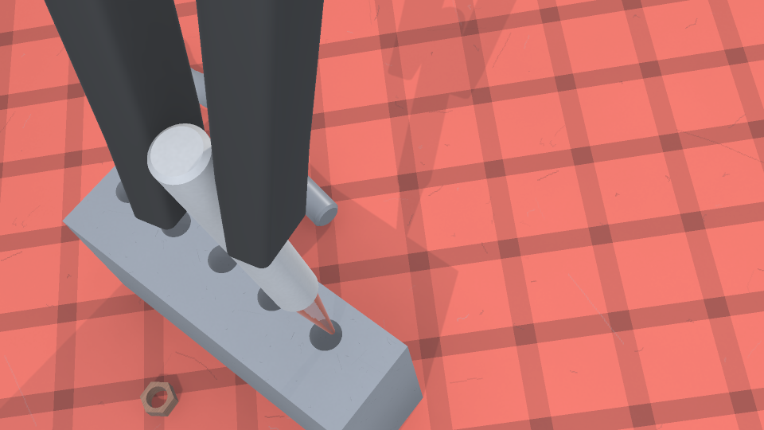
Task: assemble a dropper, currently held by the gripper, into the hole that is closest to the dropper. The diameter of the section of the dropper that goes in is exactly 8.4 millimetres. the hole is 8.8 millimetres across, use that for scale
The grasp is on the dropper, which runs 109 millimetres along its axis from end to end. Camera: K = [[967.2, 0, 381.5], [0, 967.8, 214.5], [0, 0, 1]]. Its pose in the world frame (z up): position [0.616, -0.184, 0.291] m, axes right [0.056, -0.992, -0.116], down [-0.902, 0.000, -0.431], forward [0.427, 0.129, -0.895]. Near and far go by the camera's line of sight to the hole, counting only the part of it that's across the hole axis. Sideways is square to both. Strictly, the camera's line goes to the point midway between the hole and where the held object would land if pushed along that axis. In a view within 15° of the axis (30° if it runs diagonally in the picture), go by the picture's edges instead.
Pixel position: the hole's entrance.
(325, 334)
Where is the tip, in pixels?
(332, 331)
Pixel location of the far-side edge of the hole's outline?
(318, 321)
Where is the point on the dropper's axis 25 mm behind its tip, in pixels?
(308, 303)
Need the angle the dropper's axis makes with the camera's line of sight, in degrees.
20
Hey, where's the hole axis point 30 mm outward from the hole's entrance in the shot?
(304, 294)
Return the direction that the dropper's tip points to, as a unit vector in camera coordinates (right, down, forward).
[0.18, 0.37, 0.91]
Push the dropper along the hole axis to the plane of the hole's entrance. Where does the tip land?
(333, 333)
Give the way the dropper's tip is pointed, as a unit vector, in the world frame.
[0.06, -0.06, -1.00]
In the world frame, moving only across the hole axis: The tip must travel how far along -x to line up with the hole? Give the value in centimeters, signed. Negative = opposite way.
+0.04
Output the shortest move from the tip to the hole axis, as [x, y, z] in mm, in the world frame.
[-0.4, 1.9, 0.0]
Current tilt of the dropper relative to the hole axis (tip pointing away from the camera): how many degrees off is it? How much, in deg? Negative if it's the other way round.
+1
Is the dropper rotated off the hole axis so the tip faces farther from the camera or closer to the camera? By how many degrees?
1° farther
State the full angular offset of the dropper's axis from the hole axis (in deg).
5
